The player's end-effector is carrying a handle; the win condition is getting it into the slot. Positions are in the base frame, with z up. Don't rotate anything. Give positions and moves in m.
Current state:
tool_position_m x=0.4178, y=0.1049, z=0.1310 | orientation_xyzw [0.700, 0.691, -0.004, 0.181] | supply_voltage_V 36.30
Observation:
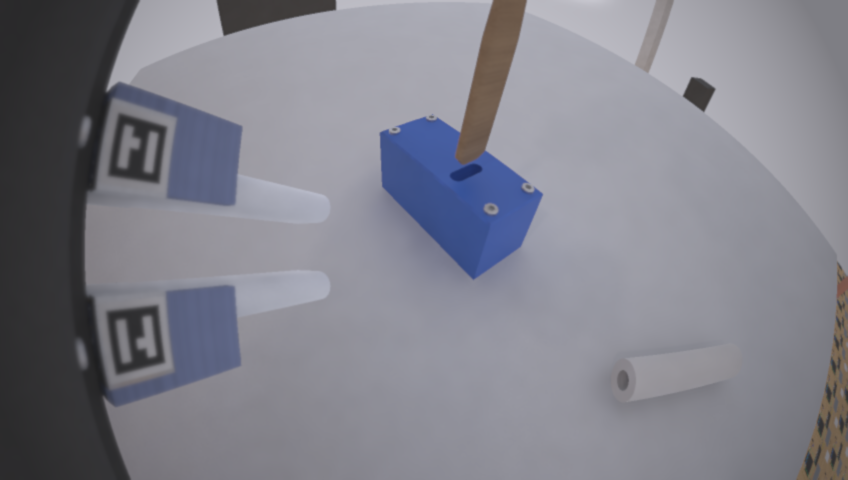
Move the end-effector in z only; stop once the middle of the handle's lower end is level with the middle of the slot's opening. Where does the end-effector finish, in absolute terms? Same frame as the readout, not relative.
x=0.4178, y=0.1049, z=0.1241
